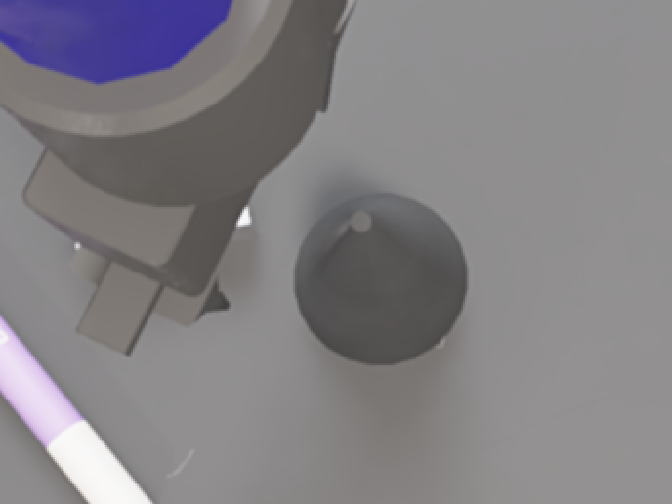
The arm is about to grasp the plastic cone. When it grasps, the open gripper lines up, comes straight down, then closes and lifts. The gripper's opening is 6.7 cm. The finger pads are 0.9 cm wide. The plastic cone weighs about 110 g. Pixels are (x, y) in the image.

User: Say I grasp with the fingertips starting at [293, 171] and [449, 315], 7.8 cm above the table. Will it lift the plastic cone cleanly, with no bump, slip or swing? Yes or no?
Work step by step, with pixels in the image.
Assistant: Way in: clear.
The fingers overlap it by 2.6 cm from their tips.
Width at the pads: 1.9 cm
Once gripped, the pads press on it about 15° from head-on.
Weight: about 110 g
Center of mass: [376, 265], 0.0 cm horizontally from the middle of where it's gripped
The pads can hold that.
Answer: Yes
